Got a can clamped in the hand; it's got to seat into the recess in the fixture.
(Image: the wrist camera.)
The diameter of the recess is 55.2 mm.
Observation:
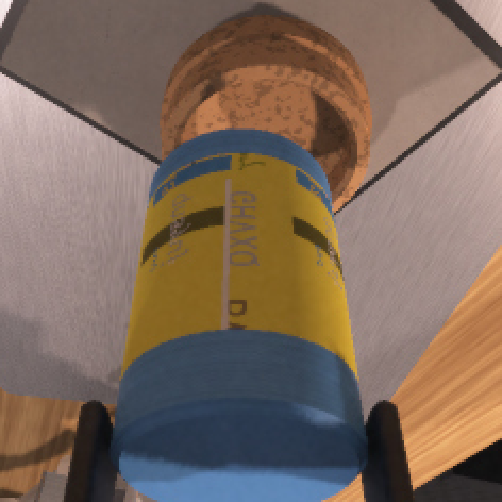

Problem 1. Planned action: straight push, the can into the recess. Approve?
No. Move the can 7.2 mm right and 5.0 mm farther from the camera. Then guide it straight in.
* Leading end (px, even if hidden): (239, 201)
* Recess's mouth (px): (264, 161)
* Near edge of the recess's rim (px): (268, 83)
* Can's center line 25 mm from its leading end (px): (239, 264)
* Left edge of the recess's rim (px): (179, 159)
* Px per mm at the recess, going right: 3.1
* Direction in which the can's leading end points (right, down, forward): [0.00, -0.77, 0.64]
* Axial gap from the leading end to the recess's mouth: 24.8 mm
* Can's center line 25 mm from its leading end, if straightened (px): (236, 265)
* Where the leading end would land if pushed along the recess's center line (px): (242, 148)
